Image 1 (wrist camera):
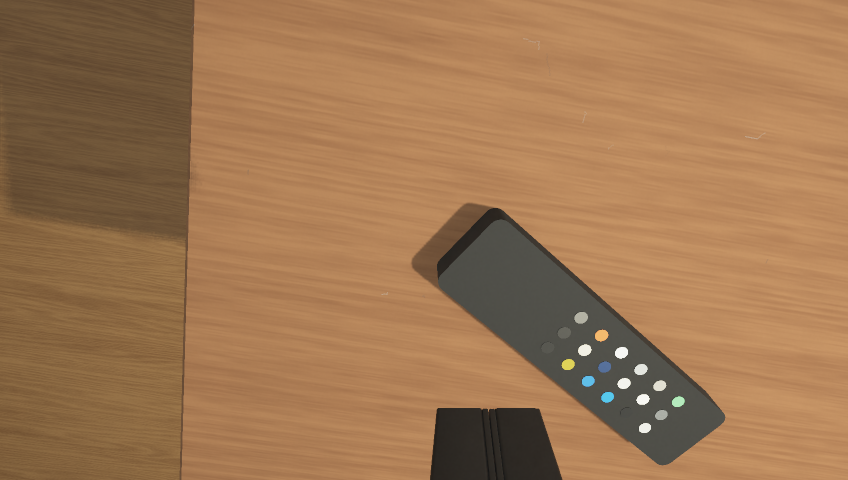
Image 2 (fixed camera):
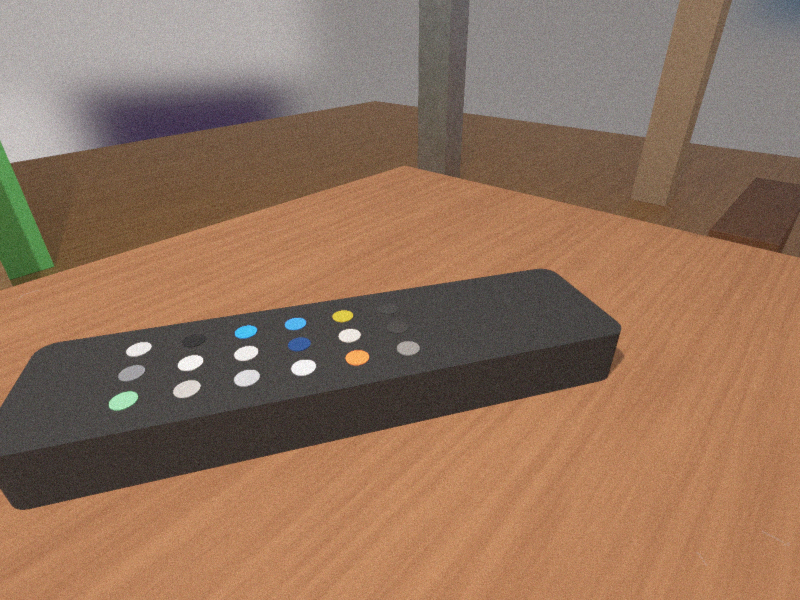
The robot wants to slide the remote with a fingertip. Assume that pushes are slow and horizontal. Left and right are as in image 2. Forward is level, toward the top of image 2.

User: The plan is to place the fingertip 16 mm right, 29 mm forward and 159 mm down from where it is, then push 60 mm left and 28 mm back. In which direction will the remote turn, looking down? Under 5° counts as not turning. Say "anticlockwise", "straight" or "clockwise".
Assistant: straight
